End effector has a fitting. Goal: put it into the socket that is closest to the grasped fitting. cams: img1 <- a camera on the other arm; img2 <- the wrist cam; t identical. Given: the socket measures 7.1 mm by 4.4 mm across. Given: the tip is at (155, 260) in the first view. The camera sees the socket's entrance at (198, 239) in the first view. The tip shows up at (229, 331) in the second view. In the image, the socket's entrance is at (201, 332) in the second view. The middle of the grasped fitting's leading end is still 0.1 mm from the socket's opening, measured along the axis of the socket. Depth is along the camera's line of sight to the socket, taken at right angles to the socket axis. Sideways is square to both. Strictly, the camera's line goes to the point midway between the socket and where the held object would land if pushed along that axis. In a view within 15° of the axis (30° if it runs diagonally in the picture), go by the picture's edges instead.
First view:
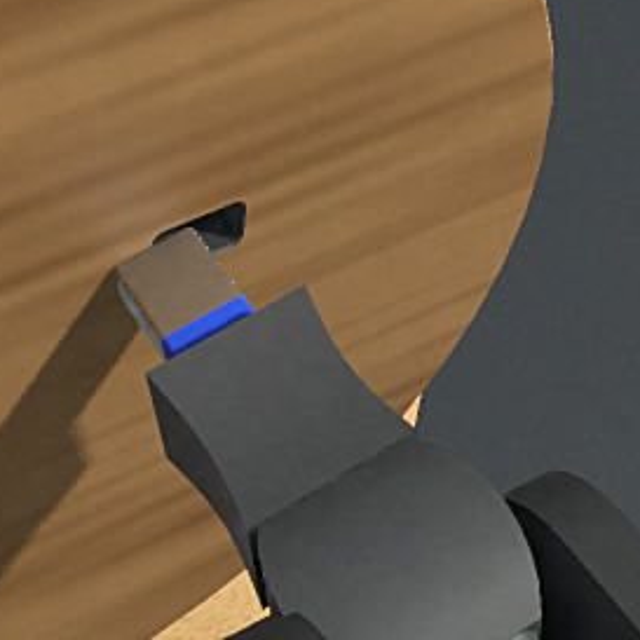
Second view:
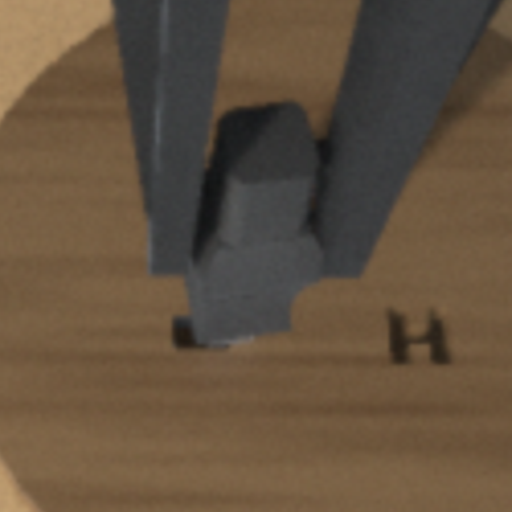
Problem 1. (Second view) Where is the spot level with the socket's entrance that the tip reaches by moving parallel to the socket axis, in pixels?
(229, 332)

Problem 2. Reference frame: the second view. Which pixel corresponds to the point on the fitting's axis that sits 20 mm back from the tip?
(243, 262)

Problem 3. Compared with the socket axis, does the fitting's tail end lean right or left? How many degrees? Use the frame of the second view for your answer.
0°

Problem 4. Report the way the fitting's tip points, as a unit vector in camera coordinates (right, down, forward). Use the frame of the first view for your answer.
[-0.47, -0.57, 0.67]

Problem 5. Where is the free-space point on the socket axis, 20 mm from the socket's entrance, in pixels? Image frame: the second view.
(213, 263)

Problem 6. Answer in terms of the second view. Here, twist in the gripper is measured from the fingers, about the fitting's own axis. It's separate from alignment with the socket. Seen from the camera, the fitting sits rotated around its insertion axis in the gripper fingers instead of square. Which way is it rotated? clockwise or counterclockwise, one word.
counterclockwise

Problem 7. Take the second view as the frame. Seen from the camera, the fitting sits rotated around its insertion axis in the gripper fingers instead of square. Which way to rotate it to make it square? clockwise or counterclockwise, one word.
clockwise

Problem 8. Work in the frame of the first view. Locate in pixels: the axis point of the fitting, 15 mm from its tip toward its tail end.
(272, 428)

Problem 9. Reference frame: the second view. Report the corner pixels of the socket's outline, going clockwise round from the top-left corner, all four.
(172, 316), (229, 316), (230, 349), (173, 348)

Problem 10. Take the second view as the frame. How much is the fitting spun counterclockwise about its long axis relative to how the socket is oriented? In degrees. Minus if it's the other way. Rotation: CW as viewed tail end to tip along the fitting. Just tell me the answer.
10

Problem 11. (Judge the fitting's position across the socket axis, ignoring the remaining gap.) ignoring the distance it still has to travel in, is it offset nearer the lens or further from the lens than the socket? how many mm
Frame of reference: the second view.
further from the lens, 0.7 mm

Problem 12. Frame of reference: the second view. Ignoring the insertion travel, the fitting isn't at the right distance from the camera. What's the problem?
It's too far from the camera.

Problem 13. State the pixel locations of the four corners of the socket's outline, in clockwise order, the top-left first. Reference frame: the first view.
(153, 237), (244, 200), (241, 242), (152, 279)

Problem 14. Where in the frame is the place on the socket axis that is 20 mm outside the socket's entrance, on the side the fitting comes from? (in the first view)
(363, 465)

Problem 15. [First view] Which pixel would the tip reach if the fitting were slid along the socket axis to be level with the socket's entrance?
(154, 258)
